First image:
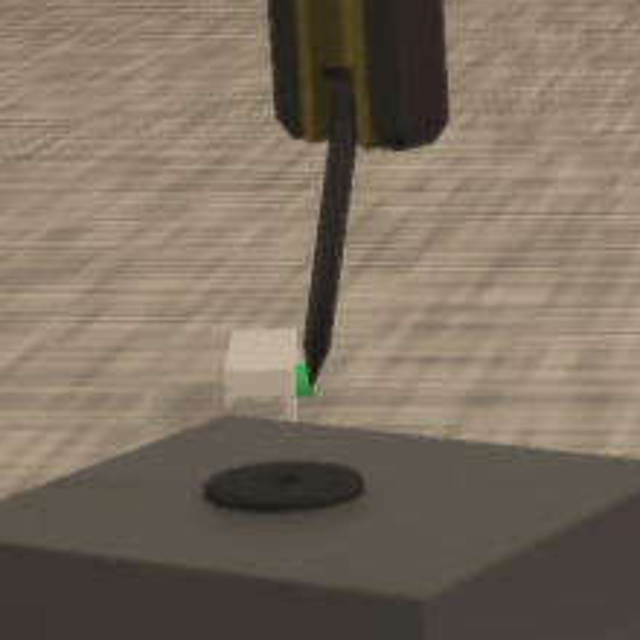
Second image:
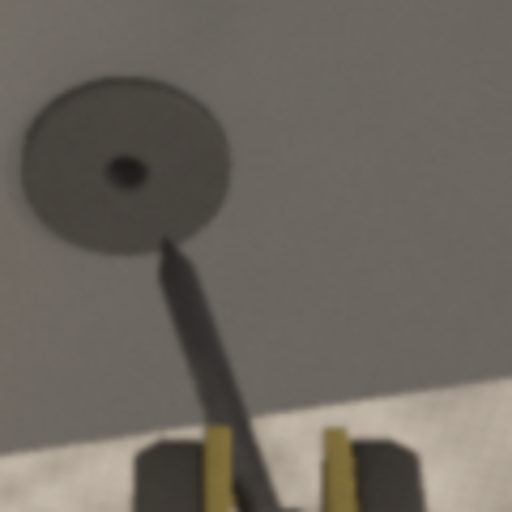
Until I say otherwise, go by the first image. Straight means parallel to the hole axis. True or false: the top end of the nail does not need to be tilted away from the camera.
False

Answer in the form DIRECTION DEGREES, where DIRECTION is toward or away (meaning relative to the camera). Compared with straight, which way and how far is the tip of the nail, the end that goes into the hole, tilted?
away 8

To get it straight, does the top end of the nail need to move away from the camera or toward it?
Away

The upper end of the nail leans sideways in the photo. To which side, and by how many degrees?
Right, 9°

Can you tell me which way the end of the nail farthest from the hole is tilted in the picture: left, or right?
Right

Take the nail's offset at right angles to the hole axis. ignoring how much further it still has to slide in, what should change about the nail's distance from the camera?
make it farther

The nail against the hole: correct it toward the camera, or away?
away

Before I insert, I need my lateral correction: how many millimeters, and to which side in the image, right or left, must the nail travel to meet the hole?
3.0 mm, left
